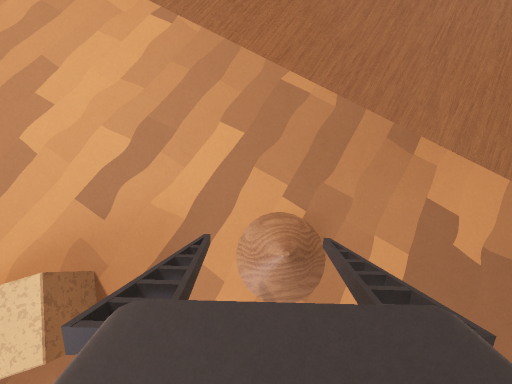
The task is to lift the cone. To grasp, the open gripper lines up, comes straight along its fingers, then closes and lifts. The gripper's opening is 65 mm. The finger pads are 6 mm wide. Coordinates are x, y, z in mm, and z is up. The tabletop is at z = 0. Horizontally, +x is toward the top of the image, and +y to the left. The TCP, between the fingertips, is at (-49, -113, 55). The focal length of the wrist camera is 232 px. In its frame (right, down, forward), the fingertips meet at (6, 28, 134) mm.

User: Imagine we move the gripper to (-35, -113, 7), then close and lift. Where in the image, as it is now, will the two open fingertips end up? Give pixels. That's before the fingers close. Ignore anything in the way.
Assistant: (221, 228) and (303, 230)

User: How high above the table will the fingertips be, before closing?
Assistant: 7 mm

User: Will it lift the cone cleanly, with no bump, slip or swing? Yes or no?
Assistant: No
